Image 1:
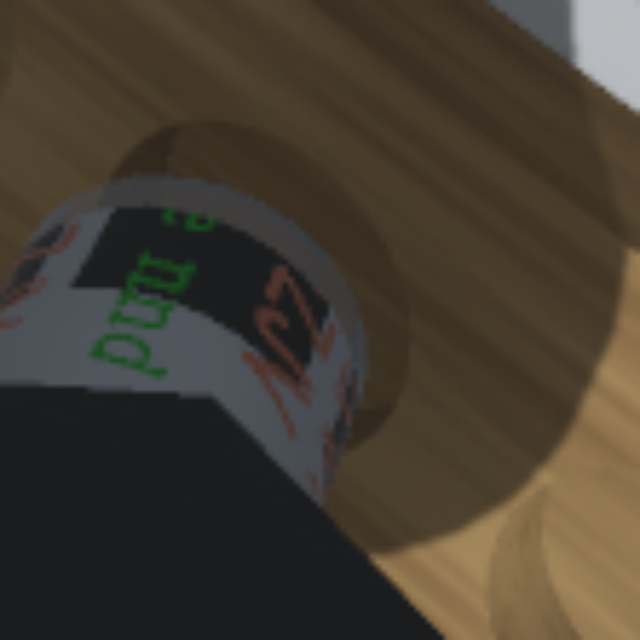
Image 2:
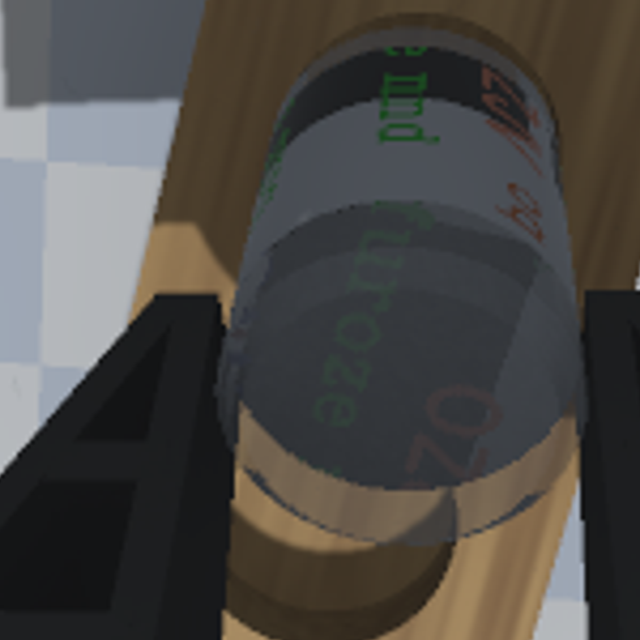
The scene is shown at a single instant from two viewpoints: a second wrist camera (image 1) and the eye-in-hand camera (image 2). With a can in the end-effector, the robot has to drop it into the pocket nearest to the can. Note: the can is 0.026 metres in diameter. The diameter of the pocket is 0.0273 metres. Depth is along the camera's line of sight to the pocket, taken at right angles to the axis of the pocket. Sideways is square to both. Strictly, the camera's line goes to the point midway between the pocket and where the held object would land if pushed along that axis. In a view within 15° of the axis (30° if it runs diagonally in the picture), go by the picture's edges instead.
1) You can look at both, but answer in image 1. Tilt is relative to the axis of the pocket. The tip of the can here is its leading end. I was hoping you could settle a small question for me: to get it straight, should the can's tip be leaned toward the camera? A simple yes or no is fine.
Yes

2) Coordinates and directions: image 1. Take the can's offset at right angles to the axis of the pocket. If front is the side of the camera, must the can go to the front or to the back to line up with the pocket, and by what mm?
To the front, 1.0 mm.

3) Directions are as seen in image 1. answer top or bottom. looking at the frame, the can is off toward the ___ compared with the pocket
top

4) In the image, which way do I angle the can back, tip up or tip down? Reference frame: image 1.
Tip down

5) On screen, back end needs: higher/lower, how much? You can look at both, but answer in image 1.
Higher, 17°

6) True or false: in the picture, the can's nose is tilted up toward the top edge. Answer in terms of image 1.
True
